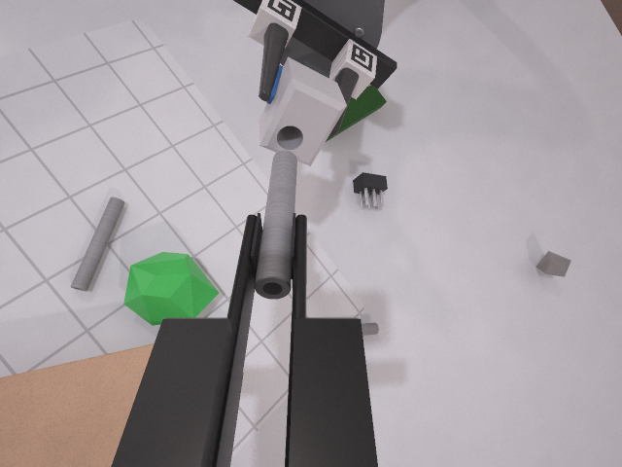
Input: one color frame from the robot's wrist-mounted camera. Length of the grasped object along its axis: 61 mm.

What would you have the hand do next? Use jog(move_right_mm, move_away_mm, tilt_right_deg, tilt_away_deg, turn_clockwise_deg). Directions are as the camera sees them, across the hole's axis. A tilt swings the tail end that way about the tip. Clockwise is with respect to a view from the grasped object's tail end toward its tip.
jog(3.0, -0.5, 6, 0, 0)
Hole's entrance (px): [290, 138]
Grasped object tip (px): [285, 161]
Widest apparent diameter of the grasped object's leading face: 25 px
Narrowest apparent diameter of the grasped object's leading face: 21 px
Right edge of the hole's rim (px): [303, 136]
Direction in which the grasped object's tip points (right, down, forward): [0.00, -0.68, 0.73]
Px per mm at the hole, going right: 2.5
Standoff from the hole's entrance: 0.0161 m
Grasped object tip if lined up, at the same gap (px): [292, 158]
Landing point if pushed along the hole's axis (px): [282, 140]
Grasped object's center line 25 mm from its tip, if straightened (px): [289, 201]
